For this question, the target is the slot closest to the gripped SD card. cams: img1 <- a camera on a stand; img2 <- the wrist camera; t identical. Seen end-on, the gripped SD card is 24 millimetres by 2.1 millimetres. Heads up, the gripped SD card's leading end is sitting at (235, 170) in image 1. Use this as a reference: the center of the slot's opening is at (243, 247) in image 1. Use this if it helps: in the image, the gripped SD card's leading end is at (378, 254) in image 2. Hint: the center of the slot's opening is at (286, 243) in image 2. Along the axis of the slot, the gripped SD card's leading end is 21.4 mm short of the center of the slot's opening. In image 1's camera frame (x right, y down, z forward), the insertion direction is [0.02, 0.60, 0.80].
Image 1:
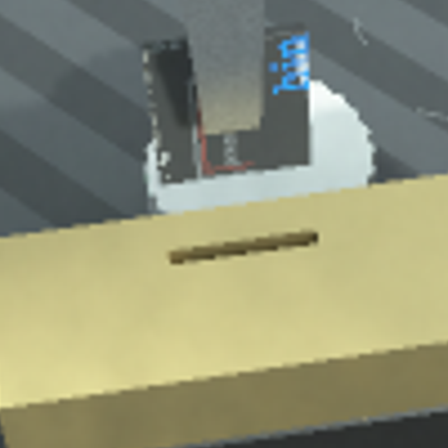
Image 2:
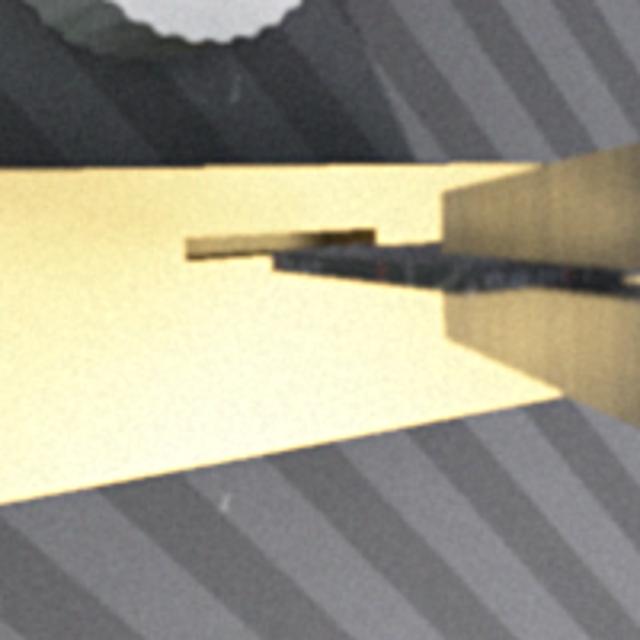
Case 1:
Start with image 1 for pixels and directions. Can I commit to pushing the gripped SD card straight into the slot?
Yes. It's lined up and straight, so guide it straight in.
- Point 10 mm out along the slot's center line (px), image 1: (240, 211)
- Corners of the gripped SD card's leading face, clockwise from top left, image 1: (158, 176), (309, 154), (311, 165), (160, 186)
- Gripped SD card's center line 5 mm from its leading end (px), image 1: (233, 151)
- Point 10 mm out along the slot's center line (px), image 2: (327, 247)
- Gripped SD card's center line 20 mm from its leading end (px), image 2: (497, 262)
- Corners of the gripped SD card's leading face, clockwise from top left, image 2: (269, 250), (473, 237), (474, 256), (270, 272)
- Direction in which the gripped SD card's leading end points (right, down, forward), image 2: [-0.62, 0.03, 0.79]
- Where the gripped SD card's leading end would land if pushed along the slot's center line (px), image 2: (284, 246)
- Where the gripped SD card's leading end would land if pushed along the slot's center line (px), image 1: (242, 248)
